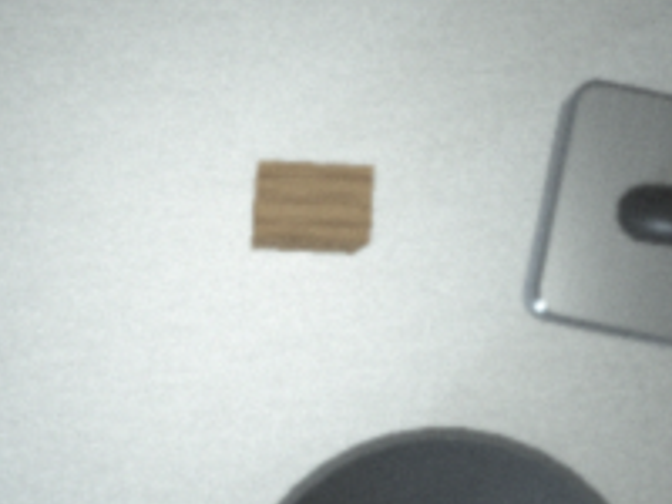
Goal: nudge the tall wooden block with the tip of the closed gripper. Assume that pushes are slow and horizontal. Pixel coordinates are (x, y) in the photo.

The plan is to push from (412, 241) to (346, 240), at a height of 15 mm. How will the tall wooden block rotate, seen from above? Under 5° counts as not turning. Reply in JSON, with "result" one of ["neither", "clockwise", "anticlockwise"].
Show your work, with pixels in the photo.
In the photo, it goes mostly left.
The center of mass is at (308, 210). Projected to the push's height, it's at (305, 215).
The push's line passes below the center of mass.
Pushing left, below the center of mass, turns it clockwise.
Answer: {"result": "clockwise"}
